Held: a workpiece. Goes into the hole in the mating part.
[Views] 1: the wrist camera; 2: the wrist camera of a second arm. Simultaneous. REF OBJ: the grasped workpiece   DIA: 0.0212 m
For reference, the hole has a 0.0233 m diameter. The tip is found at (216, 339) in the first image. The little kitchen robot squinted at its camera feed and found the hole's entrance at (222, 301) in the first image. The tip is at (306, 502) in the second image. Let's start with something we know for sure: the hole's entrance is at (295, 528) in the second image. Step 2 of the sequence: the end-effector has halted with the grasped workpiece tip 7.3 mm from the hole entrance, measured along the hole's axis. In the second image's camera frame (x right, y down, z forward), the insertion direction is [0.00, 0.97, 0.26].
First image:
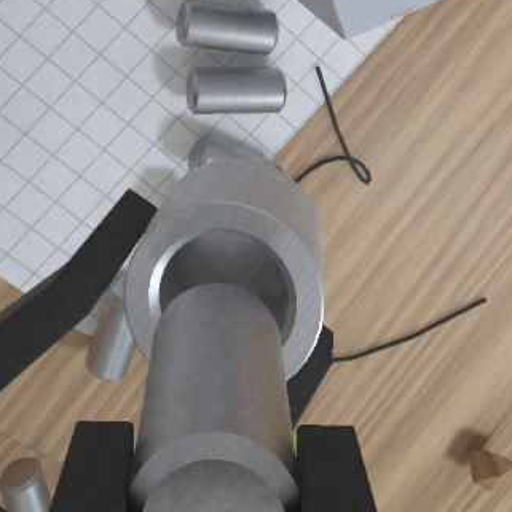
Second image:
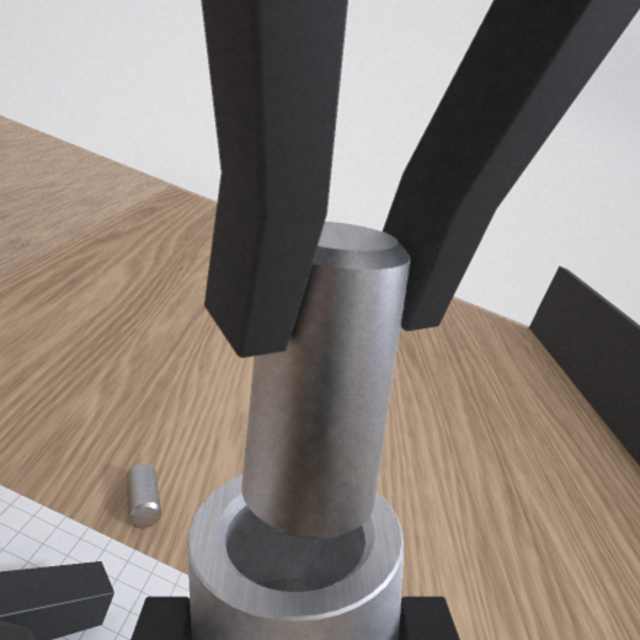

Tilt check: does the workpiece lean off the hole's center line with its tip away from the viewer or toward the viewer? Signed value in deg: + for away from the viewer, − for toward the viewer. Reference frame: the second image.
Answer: -3
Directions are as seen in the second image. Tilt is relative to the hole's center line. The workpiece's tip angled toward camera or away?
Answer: toward
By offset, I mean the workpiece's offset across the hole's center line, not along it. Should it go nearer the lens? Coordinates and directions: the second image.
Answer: No
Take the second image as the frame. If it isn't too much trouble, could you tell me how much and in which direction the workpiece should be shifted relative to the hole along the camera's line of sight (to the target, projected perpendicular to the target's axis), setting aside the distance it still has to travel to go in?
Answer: 2.7 mm away from the camera
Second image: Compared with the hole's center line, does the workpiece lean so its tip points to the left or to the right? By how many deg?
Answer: 6 degrees left
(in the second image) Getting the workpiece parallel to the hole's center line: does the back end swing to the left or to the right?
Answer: left
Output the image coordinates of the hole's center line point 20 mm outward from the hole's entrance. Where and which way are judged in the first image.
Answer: (206, 359)
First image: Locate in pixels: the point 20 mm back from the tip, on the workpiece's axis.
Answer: (215, 409)
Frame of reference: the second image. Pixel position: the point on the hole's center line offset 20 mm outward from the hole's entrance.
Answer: (295, 422)
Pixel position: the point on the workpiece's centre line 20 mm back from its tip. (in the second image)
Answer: (320, 387)
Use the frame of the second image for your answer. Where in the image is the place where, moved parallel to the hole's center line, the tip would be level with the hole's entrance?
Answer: (306, 540)
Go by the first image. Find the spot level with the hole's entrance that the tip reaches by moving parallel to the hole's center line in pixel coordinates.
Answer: (221, 319)
